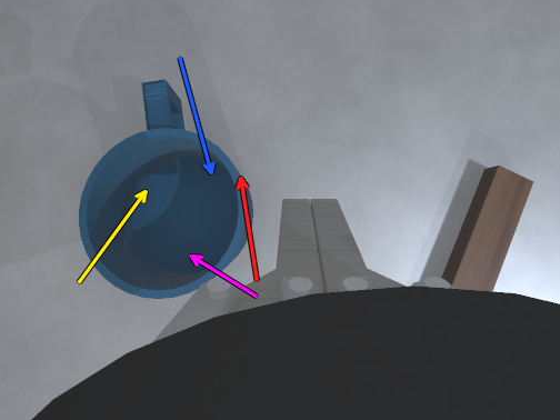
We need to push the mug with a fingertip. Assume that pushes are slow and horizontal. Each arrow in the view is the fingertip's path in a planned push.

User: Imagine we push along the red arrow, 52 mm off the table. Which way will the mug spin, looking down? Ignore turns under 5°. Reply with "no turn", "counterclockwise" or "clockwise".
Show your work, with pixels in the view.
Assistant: The push goes from (256, 279) to (240, 178).
In the view, it goes mostly up.
The center of mass is at (179, 201). Projected to the push's height, it's at (171, 199).
The push's line passes right of the center of mass.
Pushing up, right of the center of mass, turns it counterclockwise.
Answer: counterclockwise
